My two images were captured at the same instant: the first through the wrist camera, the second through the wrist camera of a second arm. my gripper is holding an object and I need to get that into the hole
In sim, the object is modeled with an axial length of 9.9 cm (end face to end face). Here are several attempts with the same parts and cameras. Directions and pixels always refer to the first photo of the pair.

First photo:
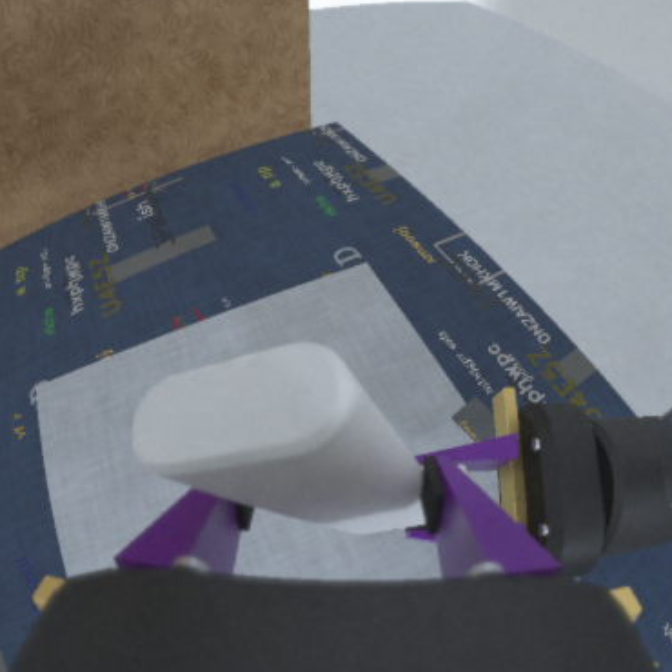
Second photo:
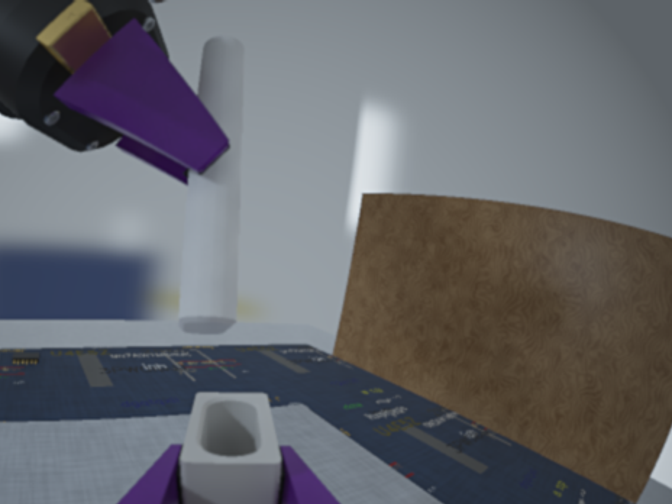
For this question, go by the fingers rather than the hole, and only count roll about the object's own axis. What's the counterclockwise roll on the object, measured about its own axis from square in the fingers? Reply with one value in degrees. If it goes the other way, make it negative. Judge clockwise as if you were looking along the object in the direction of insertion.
8
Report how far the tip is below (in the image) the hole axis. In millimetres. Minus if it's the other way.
7.4
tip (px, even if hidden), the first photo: (391, 508)
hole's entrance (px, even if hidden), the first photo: (415, 494)
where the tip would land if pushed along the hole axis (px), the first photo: (384, 514)

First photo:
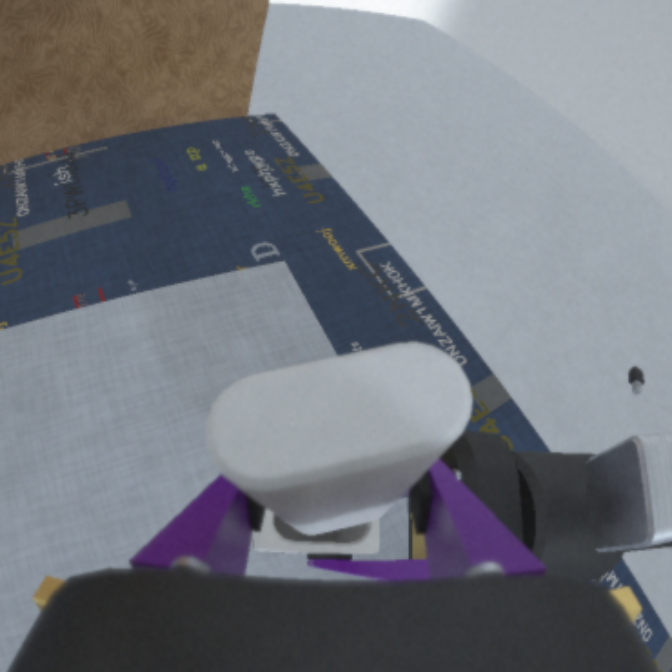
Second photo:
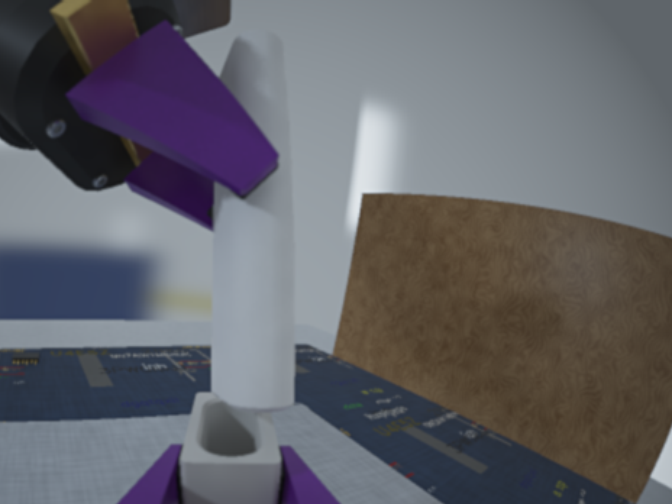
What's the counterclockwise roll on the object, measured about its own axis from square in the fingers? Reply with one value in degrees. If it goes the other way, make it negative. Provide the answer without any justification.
15
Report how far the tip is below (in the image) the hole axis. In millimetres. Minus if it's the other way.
-4.1
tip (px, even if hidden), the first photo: (338, 506)
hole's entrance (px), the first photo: (322, 520)
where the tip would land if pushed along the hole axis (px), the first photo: (333, 509)

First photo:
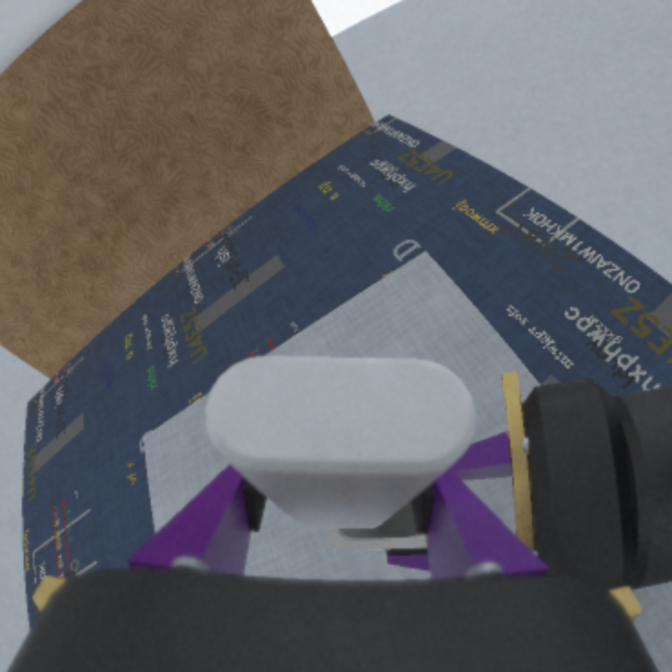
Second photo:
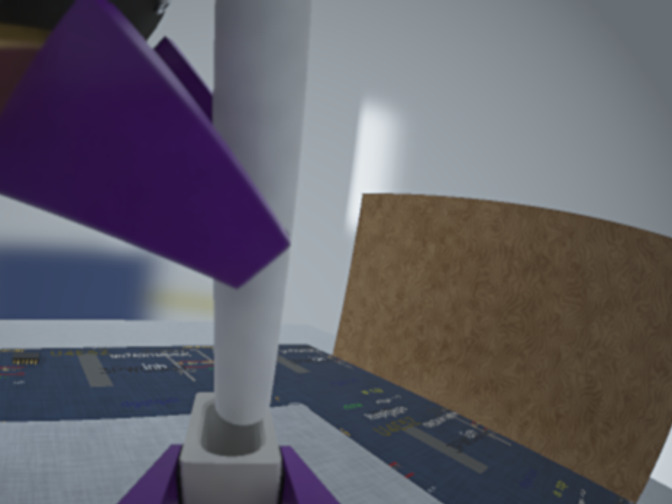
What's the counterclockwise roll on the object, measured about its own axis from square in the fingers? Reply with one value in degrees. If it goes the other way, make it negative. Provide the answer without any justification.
0
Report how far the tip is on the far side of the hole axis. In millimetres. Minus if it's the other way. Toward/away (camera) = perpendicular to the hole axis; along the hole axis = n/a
11.8
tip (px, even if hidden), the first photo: (338, 506)
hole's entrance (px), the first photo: (379, 515)
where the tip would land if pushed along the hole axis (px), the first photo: (348, 508)

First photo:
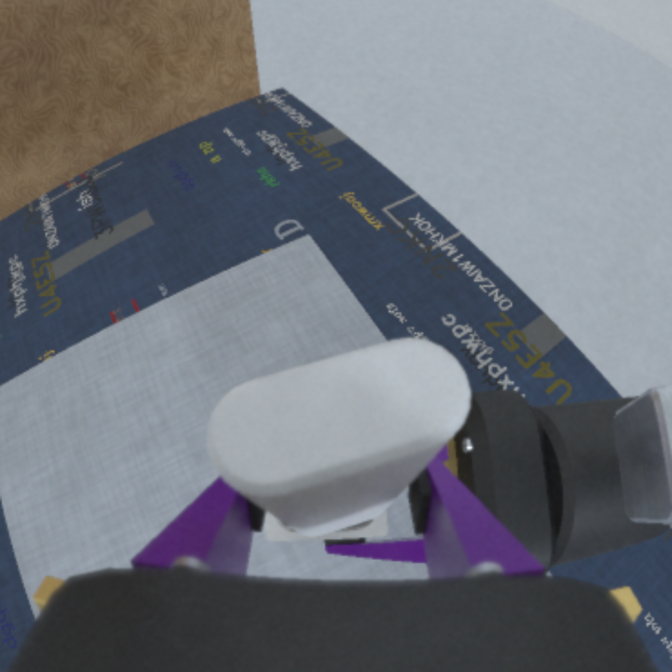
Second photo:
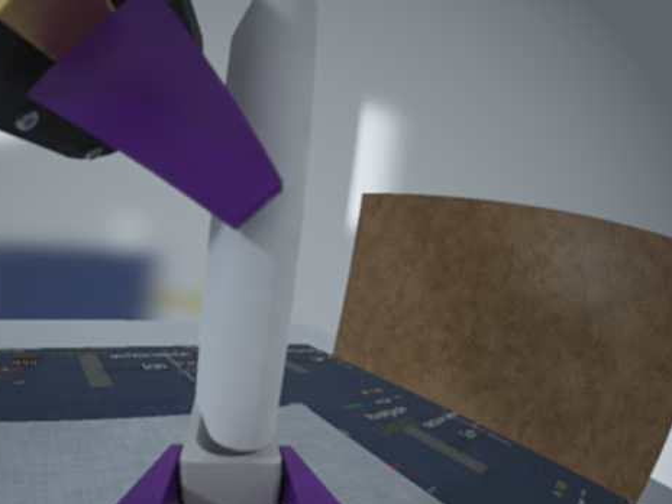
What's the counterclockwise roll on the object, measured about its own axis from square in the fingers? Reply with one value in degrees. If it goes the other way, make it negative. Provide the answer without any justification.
19
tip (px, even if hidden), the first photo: (338, 506)
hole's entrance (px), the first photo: (325, 507)
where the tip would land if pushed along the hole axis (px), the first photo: (339, 507)
